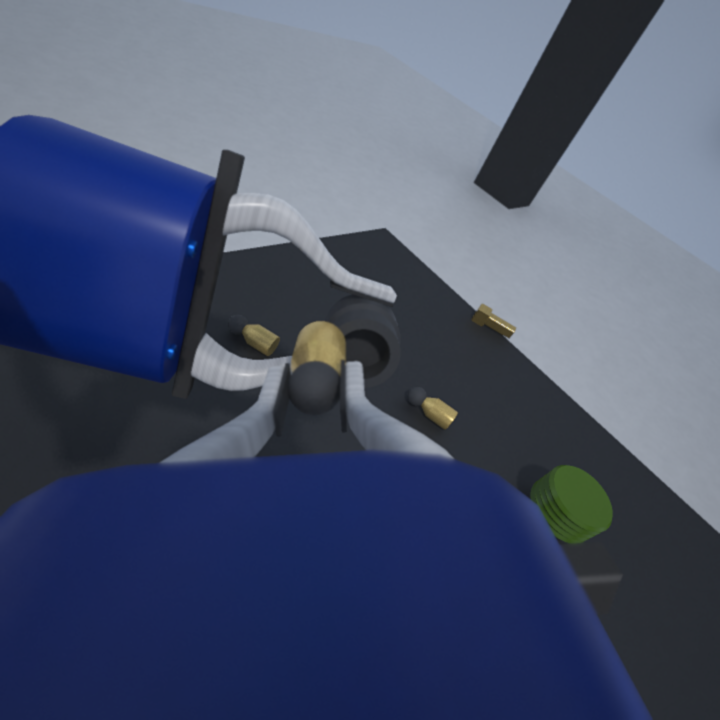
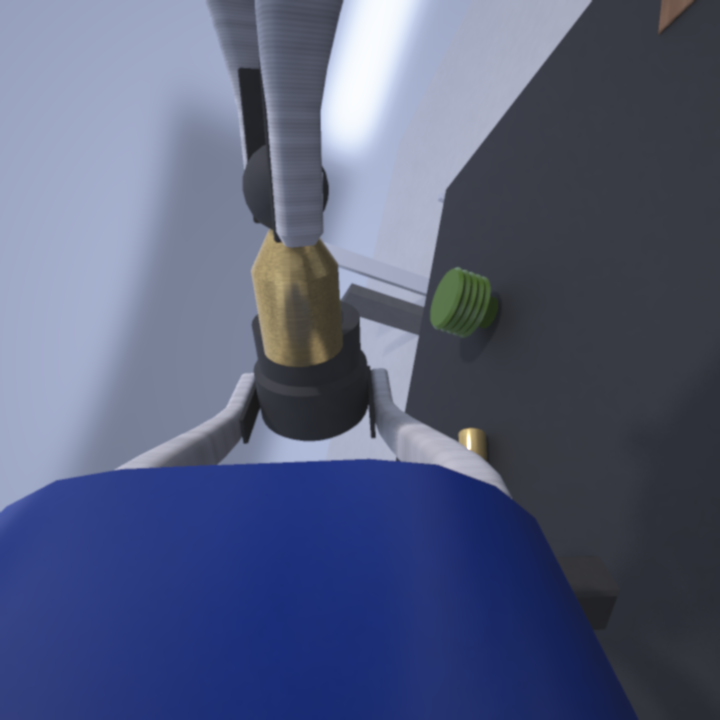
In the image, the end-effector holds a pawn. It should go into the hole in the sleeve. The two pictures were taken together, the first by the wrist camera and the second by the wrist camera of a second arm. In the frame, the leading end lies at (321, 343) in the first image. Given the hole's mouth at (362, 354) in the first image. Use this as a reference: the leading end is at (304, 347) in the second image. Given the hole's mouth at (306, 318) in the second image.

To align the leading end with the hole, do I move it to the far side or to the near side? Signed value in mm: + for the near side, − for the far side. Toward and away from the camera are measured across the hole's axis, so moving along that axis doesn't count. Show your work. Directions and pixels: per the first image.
The first image: leading end at (321, 343), hole at (362, 354)
The second image: leading end at (304, 347), hole at (306, 318)
Let g be the gap along the axis, d the offset away from the first image's camera, and s the offset to the right in the first image
s ≈ -14.0 mm
In the first image it looks -4.9 mm out along the axis: 0.4 g + 0.91 d + 0.11 s = -4.9
In the second image it looks -6.0 mm out along the axis: 0.91 g + 0.08 d + 0.41 s = -6.0
Solving: g = 0.0 mm, d = -3.7 mm
Answer: -3.7

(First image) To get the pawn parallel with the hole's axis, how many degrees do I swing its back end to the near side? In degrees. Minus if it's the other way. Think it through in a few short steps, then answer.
If it were straight, the pawn would be seen about 22° from end-on
It's seen about 22° from end-on
Its back end leans 22 - 22 = 0°
Answer: 0

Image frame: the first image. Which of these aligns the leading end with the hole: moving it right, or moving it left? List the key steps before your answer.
Leading end at (321, 343), hole at (362, 354)
Gap along the axis ≈ 0.2 mm
Pushed straight in, it lands at (321, 343)
Its miss has a component of 41.9 px left
Scale that way ≈ 3.0 px/mm
Offset = 41.9 / 3.0 = 14.0 mm
Answer: Right
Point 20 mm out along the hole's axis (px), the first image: (365, 382)
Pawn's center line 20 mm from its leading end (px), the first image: (317, 370)
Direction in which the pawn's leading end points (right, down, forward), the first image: [-0.03, -0.41, 0.91]
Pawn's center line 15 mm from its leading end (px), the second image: (296, 278)
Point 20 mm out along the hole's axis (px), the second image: (297, 232)
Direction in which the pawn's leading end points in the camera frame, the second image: [0.03, 0.86, 0.52]
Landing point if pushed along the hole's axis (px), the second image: (304, 348)

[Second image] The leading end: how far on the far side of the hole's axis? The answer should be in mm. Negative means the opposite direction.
-14.4

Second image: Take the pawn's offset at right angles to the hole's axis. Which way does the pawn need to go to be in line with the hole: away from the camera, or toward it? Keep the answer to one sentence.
It needs to go away from the camera.
